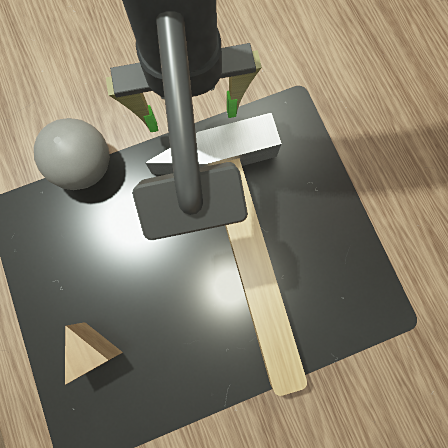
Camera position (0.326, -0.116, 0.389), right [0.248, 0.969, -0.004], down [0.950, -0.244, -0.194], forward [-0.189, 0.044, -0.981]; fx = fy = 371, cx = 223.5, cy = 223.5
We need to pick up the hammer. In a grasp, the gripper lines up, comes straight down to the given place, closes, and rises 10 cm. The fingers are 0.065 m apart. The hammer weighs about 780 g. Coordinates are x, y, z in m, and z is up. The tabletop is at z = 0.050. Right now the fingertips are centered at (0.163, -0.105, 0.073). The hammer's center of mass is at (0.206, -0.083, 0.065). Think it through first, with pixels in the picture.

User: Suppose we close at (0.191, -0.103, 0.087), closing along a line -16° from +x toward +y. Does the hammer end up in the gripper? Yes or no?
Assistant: Open fingertips: (199, 176) and (202, 106)
Their height above the table: 0.037 m
Way in: clear.
Between the pads: nothing. They close 0.006 m short of it.
Answer: No
